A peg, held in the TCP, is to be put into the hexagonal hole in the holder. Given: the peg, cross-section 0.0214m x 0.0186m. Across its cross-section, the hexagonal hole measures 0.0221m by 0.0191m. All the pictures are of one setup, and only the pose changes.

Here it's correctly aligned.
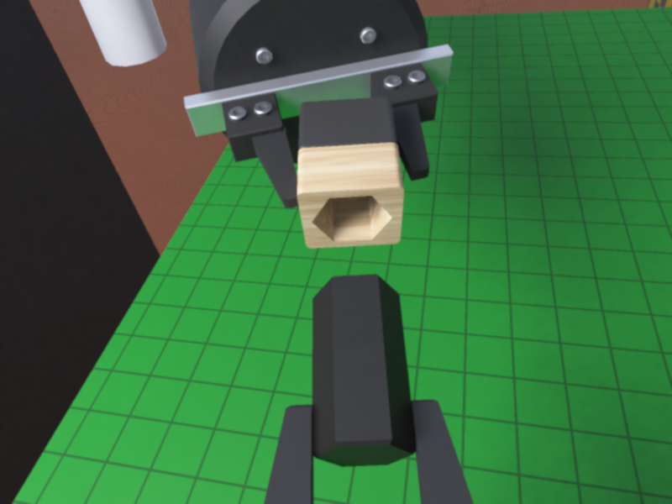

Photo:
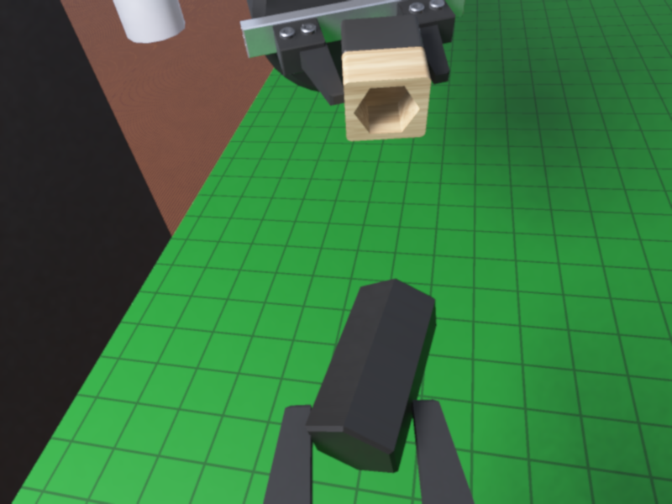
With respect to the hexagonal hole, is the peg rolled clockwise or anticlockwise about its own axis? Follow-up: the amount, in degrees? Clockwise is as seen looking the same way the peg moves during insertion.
Clockwise, 22°

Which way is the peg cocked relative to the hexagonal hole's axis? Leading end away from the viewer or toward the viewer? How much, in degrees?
Away, 8°

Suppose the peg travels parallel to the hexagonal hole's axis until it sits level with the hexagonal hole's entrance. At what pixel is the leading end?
(378, 110)

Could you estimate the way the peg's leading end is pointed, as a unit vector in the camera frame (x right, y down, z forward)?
[0.33, -0.72, 0.60]
